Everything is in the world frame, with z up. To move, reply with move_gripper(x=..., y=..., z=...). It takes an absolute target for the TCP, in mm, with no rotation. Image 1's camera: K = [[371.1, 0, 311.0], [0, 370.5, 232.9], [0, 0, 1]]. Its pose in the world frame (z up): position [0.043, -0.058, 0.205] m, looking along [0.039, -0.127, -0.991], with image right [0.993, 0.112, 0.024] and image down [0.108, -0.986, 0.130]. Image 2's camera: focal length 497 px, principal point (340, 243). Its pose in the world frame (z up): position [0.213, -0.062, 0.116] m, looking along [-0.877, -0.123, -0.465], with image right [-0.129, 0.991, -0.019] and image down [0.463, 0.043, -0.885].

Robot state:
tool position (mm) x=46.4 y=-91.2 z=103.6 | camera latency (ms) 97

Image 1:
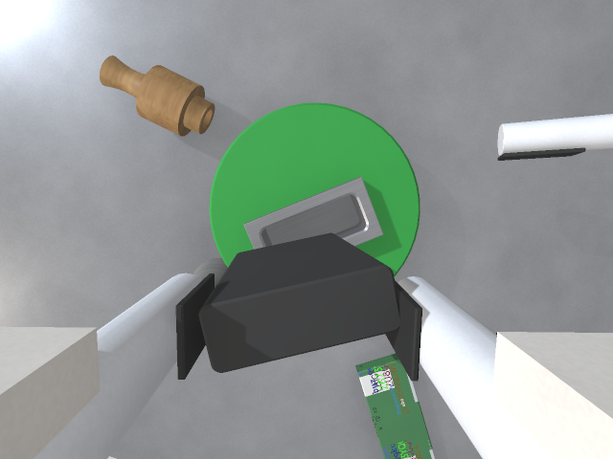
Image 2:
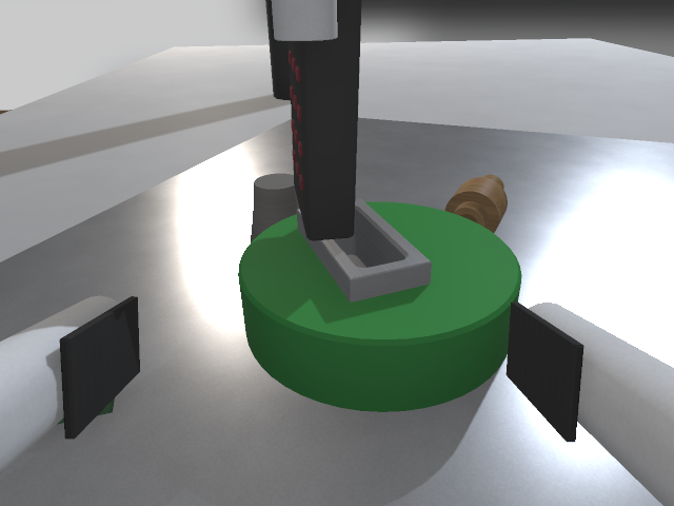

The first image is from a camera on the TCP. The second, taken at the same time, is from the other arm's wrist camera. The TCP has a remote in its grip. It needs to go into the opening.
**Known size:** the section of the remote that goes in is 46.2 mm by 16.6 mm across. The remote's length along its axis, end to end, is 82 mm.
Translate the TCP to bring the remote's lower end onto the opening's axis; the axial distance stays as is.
move_gripper(x=56.3, y=-76.7, z=103.6)

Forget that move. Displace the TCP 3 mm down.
move_gripper(x=46.4, y=-91.2, z=100.6)
